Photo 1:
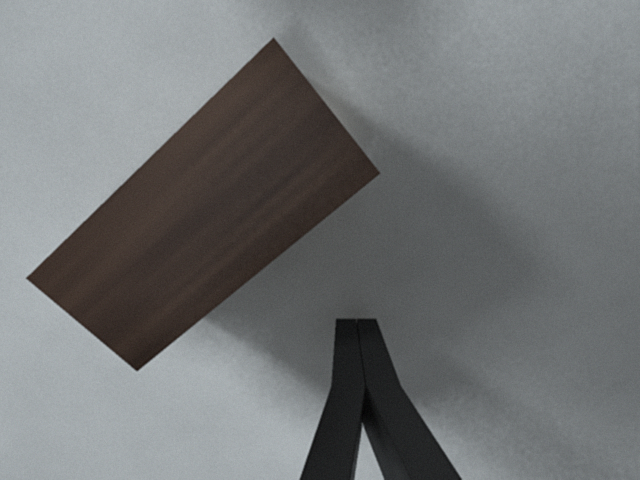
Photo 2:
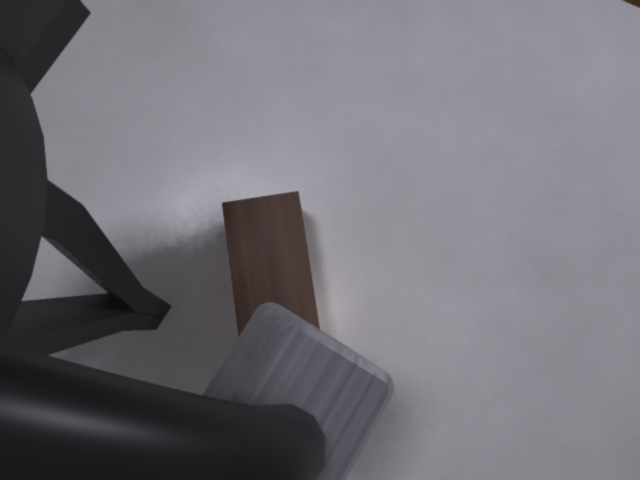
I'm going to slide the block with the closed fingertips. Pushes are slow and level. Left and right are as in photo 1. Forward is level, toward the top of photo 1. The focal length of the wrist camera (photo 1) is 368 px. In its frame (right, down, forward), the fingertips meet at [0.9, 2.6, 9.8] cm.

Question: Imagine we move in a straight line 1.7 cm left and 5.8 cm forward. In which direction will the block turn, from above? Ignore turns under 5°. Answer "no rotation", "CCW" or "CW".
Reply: CCW

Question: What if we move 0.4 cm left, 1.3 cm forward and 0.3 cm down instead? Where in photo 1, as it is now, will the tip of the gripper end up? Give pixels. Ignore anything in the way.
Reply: [340, 289]
